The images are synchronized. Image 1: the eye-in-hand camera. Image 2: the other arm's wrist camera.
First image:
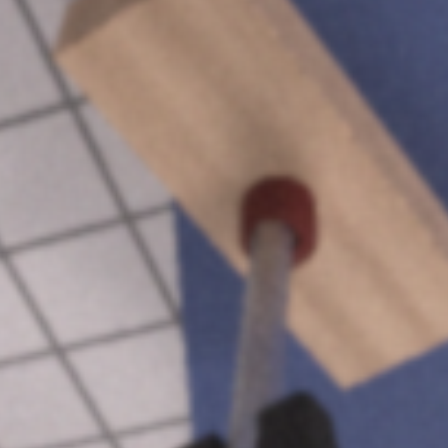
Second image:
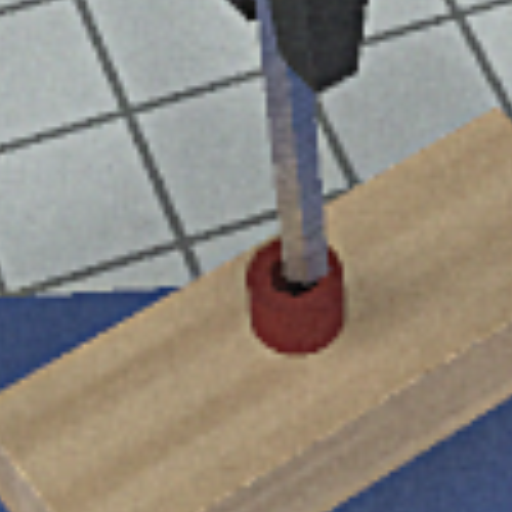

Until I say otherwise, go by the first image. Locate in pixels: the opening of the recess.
(278, 240)
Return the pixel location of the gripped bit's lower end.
(272, 234)
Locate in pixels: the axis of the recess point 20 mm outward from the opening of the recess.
(278, 337)
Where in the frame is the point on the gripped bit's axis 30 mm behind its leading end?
(258, 390)
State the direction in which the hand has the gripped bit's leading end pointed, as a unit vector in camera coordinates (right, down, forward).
[0.09, -0.53, 0.84]
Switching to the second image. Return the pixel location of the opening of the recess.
(294, 274)
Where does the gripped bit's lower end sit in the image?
(306, 266)
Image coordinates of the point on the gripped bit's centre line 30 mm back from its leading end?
(288, 81)
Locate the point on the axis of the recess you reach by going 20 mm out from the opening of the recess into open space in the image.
(286, 161)
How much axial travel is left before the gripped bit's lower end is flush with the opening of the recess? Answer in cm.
0.03 cm
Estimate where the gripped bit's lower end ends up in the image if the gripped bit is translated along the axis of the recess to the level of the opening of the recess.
(306, 268)
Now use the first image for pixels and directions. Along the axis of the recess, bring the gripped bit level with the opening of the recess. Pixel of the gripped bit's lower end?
(272, 233)
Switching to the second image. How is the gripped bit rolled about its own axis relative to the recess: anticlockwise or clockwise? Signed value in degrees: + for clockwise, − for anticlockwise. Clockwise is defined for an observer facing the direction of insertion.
0
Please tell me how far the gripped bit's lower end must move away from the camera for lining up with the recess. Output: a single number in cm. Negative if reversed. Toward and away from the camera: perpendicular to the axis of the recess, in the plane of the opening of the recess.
-0.08
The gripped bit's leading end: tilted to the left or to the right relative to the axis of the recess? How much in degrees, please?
Right, 1 degree
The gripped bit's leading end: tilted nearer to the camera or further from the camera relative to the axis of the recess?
Nearer
